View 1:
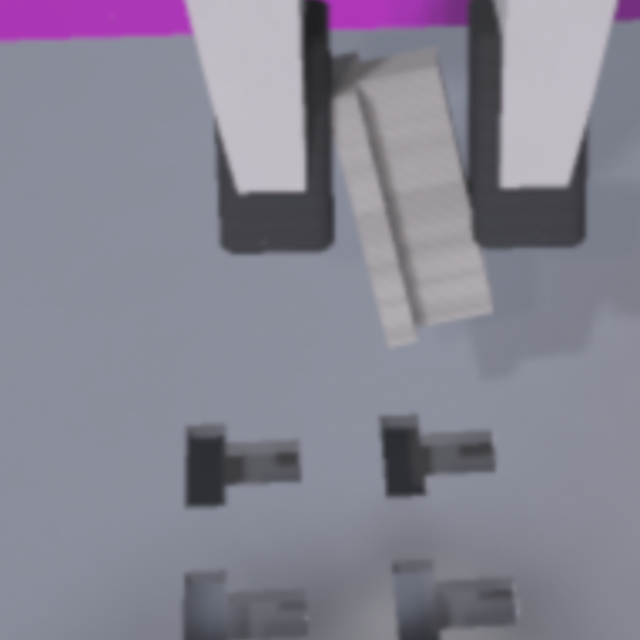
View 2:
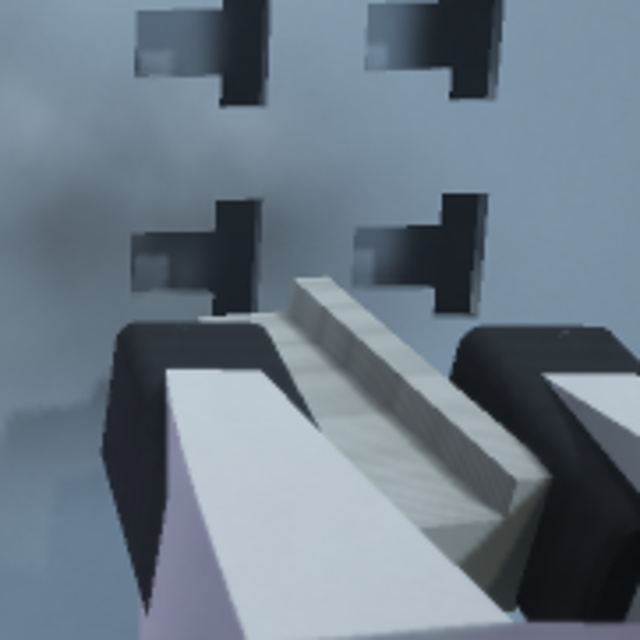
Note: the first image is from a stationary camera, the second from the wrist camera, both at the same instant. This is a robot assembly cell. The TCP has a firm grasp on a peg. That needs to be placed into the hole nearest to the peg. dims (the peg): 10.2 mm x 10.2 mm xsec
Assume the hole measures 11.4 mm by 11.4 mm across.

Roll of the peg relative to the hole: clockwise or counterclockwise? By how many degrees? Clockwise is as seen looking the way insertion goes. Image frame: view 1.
Clockwise, 2°
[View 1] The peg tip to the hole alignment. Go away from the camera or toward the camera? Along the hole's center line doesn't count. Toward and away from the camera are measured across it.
Toward
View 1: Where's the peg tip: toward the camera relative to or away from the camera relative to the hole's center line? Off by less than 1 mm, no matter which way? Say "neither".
Away
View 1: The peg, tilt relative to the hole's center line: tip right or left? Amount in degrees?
Right, 13°
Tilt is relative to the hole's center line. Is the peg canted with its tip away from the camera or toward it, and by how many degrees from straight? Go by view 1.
Tip toward the camera, 13°
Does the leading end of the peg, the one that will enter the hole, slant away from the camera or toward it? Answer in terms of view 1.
toward
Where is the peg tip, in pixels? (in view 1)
[440, 310]
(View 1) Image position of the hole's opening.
[439, 453]
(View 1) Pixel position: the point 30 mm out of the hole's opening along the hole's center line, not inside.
[444, 222]
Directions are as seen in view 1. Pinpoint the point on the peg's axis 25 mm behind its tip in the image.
[383, 74]
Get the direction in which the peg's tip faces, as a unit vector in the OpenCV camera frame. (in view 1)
[0.20, 0.88, 0.43]
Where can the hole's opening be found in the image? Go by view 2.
[195, 263]
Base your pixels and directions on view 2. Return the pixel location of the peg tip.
[253, 339]
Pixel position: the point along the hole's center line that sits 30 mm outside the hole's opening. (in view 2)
[310, 366]
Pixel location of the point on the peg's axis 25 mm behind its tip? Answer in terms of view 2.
[453, 545]
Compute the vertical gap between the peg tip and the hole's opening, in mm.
17.5 mm
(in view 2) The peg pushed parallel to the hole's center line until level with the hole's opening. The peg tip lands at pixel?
[194, 283]
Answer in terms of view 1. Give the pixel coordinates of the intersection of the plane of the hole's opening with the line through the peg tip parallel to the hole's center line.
[437, 440]
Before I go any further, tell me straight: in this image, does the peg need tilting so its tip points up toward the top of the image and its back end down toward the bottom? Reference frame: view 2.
No
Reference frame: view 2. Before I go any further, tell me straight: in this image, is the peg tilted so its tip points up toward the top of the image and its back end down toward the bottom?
Yes
